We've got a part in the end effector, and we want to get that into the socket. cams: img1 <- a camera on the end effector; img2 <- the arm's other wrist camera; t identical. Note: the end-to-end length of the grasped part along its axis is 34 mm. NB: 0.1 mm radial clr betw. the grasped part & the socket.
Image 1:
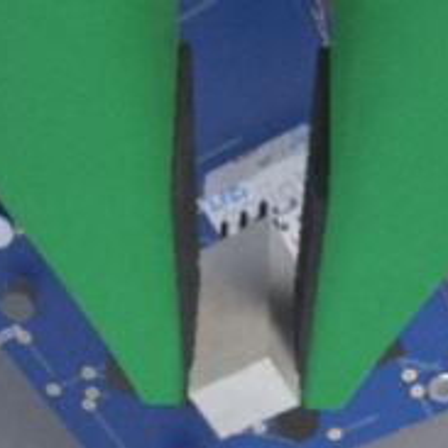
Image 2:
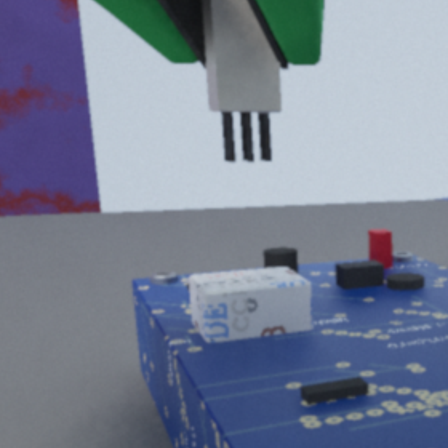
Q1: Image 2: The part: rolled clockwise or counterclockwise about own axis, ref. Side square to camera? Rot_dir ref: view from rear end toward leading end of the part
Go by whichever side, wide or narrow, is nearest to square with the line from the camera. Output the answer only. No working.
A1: Counterclockwise
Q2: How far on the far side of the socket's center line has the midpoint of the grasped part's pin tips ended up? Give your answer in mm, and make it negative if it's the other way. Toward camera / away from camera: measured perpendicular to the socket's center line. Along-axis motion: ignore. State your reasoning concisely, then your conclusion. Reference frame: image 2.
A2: Image 2: leading end at (248,161), socket at (248,278)
Image 1: leading end at (249,223), socket at (280,220)
Let g be the gap along the axis, d the offset away from image 2's camera, and s the offset to the right in image 2
s ≈ 1.0 mm
In image 2 it looks 16.7 mm out along the axis: 0.98 g + 0.21 d = 16.7
In image 1 it looks 0.3 mm out along the axis: 0.47 g + 0.86 d + 0.22 s = 0.3
Solving: g = 19.3 mm, d = -10.4 mm
So: -10.4
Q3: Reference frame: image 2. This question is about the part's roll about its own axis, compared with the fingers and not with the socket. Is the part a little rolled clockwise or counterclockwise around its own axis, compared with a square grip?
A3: Counterclockwise
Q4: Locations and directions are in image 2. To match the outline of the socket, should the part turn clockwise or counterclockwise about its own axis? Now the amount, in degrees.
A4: 2 degrees clockwise
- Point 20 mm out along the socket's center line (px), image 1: (281,301)
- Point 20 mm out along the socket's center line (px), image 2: (240,151)
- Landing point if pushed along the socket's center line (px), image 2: (256,292)
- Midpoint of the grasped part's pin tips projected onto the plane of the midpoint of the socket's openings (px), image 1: (251,148)
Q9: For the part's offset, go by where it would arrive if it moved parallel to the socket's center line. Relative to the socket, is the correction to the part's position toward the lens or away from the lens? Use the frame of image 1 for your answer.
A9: Away from the lens
